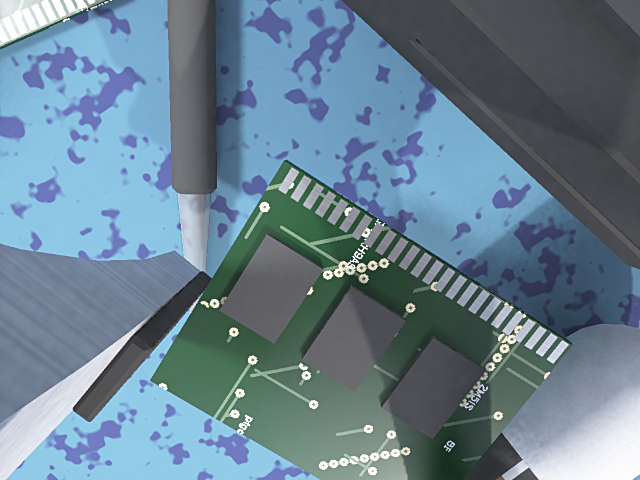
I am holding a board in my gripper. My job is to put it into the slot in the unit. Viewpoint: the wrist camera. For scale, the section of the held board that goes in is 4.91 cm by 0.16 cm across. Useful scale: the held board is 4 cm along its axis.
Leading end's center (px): (432,253)
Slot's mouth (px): (534,154)
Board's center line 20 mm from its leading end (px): (354,361)
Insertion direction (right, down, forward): [0.65, -0.75, -0.12]
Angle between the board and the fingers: 93°
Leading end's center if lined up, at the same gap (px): (439,259)
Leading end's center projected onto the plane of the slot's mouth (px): (538,135)
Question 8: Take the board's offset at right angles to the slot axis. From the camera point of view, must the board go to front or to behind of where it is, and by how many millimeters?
To behind, 8.0 mm
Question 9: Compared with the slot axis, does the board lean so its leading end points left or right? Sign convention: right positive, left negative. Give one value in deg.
-6
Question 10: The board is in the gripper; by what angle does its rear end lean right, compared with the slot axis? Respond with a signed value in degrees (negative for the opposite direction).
+6
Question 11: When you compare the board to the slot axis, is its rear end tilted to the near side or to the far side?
Far side
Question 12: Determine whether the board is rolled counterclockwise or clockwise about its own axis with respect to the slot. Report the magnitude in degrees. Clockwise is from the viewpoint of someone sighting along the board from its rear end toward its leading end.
2° counterclockwise
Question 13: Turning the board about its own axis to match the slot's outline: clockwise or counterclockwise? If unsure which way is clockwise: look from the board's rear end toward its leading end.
Clockwise
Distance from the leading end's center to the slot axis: 8.1 mm
